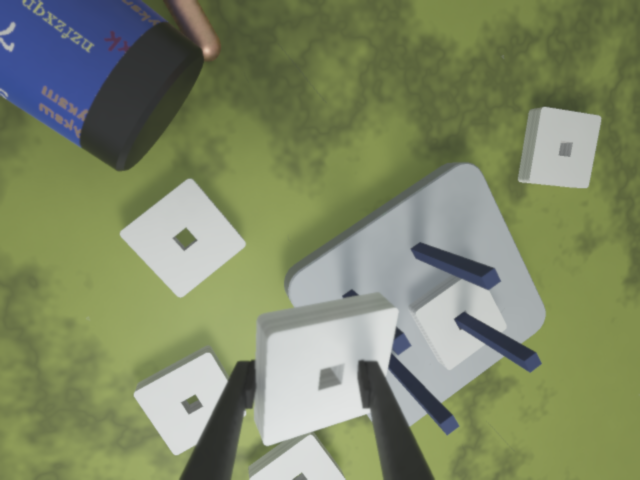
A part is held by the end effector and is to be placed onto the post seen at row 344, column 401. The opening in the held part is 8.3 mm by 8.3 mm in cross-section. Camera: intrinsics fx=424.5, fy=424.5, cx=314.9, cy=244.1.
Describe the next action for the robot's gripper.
Tilt the part's tail end 11.7 deg left and 15.3 deg up in the image, pivoting on its leading end. Roll it 31.1 deg counterclockwise, as seen from its tail end. Move the part 37 mm right and 7 mm down in the image. Then guide it straight on.
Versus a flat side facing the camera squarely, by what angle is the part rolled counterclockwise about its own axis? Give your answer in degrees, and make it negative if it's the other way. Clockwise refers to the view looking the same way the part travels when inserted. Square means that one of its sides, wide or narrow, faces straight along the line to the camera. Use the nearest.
-30.6
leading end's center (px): (317, 356)
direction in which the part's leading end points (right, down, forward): [-0.42, -0.41, 0.81]
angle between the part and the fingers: 25.5 deg
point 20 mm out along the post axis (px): (426, 368)
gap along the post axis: 17 mm
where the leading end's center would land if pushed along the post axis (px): (305, 336)
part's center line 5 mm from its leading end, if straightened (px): (321, 363)
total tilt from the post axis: 19.4 deg
